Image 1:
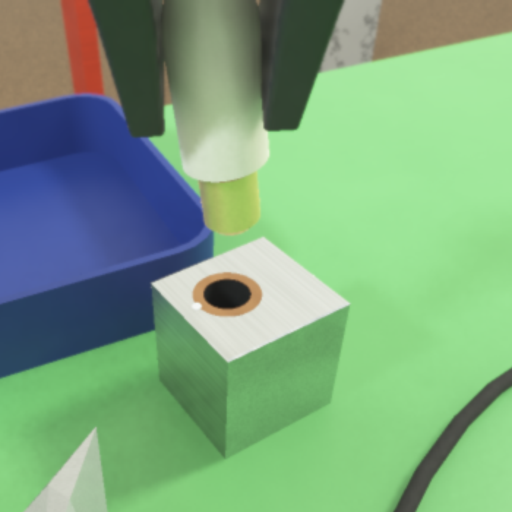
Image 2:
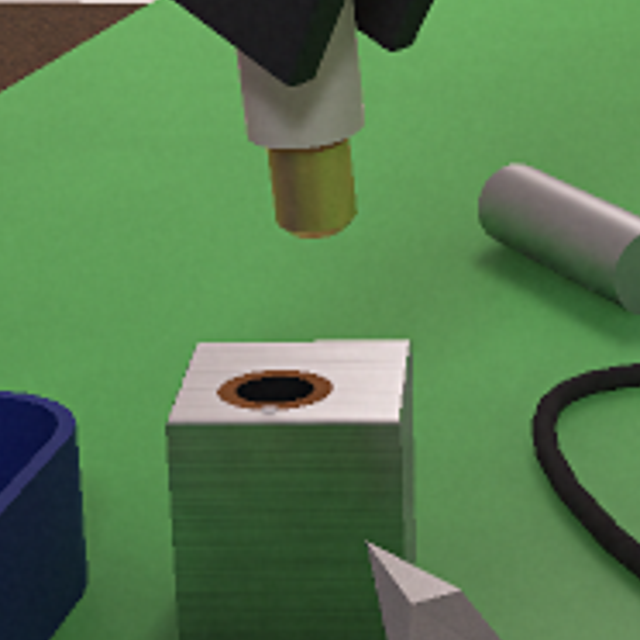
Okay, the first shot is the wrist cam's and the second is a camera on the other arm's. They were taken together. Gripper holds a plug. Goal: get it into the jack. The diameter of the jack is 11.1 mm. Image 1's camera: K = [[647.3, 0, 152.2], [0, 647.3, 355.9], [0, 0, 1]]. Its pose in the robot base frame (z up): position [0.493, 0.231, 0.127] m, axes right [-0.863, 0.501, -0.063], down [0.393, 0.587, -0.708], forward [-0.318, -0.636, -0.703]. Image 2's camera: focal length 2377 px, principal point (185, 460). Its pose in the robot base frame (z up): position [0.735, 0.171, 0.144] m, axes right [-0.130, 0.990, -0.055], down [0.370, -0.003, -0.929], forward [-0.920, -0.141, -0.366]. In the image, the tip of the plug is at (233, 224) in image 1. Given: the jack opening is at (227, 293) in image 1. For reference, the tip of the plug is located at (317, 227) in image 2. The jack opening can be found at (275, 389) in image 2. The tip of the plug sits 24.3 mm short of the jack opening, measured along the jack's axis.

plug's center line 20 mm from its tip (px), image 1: (221, 127)
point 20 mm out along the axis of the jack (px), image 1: (228, 219)
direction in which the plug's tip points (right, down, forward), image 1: [0.19, 0.70, 0.69]
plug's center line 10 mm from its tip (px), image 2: (309, 156)
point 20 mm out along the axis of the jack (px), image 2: (269, 250)
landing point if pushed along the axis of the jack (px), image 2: (324, 399)
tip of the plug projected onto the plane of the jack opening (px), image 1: (230, 317)
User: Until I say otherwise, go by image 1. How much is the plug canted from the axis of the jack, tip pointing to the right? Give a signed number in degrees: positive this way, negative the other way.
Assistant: 7
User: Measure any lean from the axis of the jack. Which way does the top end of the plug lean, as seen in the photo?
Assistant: Left
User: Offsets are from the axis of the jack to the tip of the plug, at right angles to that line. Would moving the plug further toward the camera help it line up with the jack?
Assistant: No
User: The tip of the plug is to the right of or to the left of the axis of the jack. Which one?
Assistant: right
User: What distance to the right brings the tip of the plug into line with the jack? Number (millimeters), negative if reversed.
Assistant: -0.9
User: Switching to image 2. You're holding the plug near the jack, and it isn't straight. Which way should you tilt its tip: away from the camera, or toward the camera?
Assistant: toward
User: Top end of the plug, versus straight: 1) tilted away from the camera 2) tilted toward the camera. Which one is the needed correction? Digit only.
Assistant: 1
